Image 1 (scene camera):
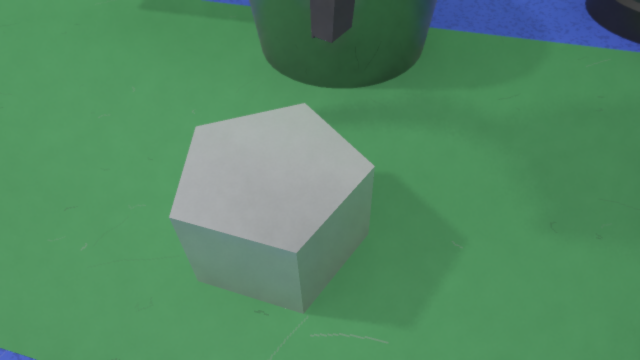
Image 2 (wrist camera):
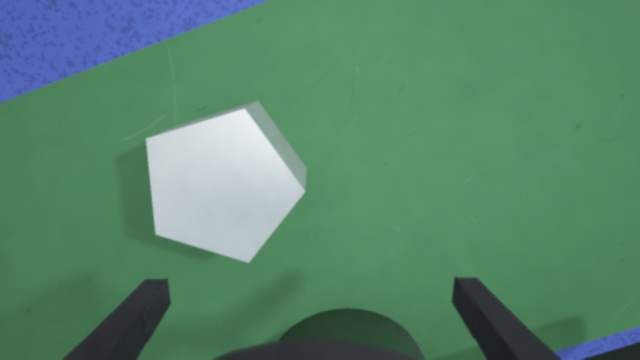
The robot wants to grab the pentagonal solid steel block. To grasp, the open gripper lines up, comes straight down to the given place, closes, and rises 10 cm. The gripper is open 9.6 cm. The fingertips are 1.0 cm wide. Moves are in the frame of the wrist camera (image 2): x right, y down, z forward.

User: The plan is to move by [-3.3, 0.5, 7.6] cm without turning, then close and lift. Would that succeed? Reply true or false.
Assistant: false

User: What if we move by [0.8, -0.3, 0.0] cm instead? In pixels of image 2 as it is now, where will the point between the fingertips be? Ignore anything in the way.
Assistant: [334, 280]

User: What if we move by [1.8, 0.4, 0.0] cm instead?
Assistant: [364, 301]

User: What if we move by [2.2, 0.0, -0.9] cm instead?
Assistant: [381, 297]

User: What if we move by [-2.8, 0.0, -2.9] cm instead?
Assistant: [204, 321]

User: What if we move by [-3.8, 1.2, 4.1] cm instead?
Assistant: [229, 291]

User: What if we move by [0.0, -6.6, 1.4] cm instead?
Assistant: [313, 103]

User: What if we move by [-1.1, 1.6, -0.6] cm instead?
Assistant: [278, 346]
